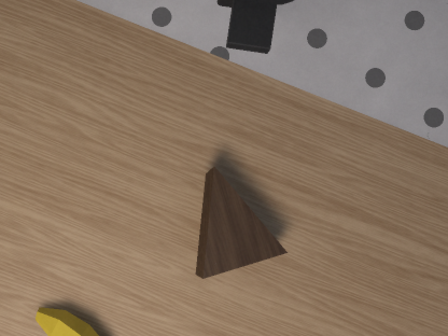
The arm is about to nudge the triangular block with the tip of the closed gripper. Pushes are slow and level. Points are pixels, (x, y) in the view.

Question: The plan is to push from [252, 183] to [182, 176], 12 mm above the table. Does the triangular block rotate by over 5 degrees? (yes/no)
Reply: yes

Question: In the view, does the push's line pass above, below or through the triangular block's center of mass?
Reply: Above it

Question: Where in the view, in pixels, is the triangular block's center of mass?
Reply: [229, 232]
